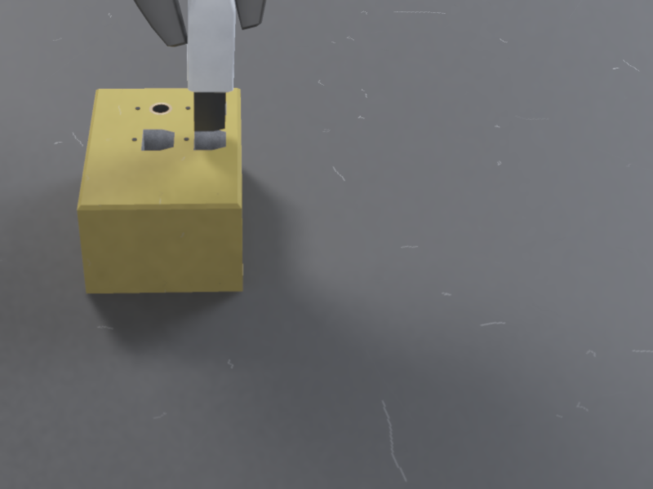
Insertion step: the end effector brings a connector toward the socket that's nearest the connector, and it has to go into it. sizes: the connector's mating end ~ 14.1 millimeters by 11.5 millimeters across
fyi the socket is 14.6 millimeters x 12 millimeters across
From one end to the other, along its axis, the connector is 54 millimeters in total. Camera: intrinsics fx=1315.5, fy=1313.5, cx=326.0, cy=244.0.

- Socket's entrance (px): (210,139)
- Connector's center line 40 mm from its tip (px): (211,23)
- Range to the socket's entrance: 49.5 cm
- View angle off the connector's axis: 61 deg
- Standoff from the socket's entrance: 7.0 mm
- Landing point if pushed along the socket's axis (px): (209,138)
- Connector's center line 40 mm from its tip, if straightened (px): (206,26)
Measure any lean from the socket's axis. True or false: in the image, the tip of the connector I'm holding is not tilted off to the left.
False
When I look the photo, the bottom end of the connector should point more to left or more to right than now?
right
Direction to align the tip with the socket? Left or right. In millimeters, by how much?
Right, 0.1 mm
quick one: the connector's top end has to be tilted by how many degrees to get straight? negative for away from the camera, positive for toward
+3°
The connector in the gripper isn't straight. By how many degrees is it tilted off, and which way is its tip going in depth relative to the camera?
3°, tip toward the camera
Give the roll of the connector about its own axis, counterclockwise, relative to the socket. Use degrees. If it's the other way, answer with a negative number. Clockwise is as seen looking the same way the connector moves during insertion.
2
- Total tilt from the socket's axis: 4 deg
